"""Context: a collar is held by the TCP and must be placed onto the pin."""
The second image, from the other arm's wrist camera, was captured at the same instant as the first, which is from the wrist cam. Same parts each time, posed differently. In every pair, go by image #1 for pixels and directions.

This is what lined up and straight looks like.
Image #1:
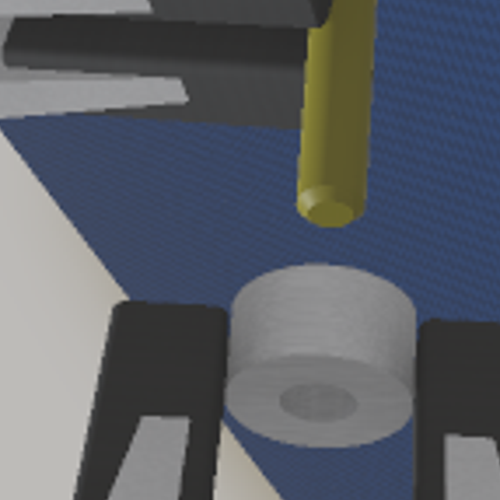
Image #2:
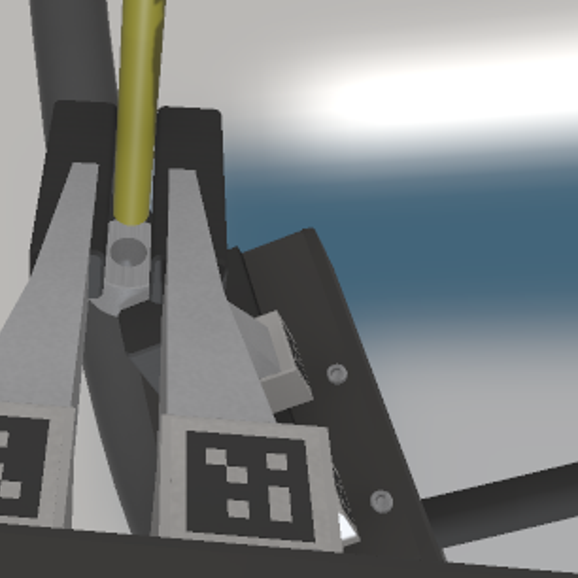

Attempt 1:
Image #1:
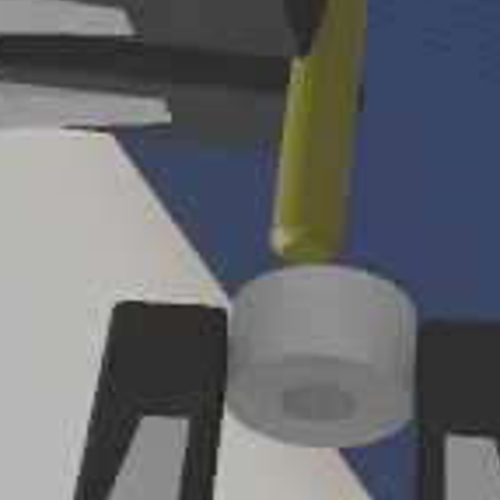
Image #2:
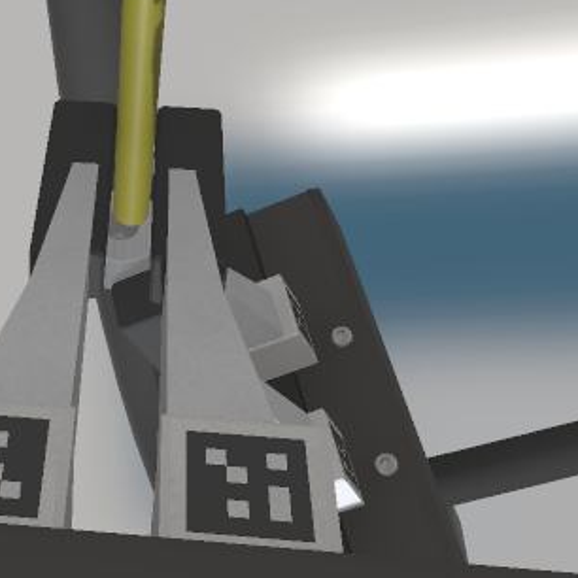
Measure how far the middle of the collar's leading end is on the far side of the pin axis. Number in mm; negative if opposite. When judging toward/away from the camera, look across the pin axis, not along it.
1.2
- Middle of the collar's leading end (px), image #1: (324, 312)
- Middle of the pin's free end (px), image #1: (304, 253)
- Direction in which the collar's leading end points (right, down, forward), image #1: [0.10, -0.87, 0.49]
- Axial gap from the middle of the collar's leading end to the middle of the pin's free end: 5.2 mm

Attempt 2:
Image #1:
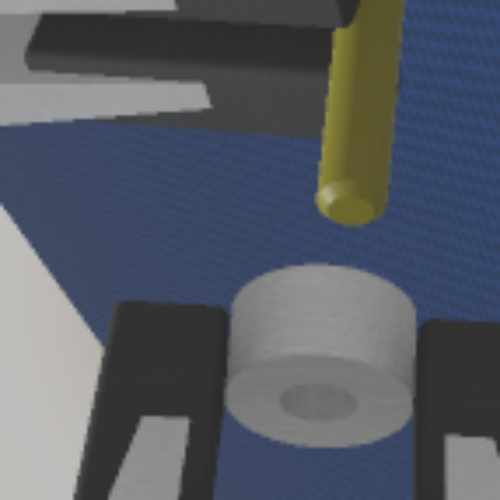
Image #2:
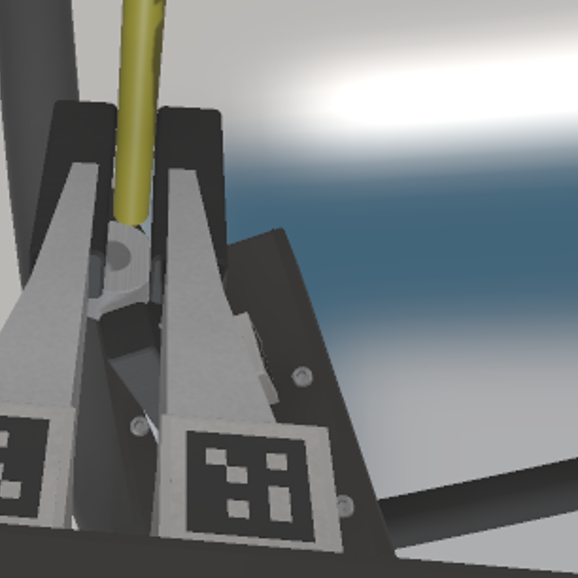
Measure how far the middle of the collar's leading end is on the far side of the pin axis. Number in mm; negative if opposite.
3.3
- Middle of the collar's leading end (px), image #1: (324, 312)
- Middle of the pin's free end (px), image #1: (350, 211)
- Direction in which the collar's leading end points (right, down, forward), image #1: [0.10, -0.87, 0.49]
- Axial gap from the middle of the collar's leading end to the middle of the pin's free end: 9.0 mm

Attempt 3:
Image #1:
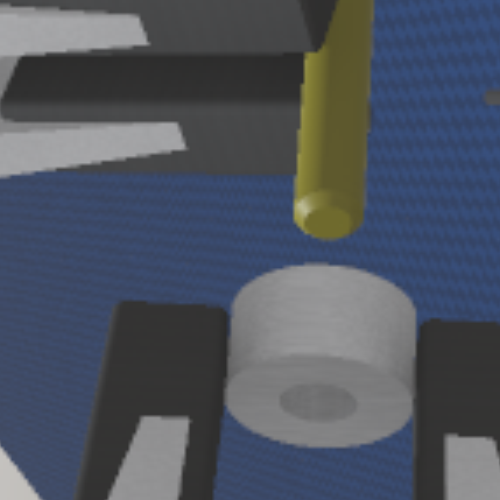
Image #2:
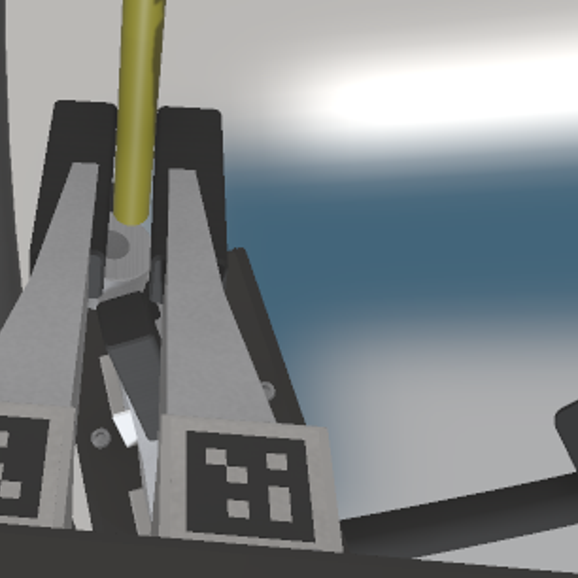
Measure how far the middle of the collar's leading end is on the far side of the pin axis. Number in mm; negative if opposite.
3.3
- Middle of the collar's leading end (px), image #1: (324, 312)
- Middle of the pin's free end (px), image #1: (328, 223)
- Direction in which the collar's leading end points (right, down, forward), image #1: [0.10, -0.87, 0.49]
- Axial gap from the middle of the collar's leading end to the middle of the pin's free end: 7.8 mm
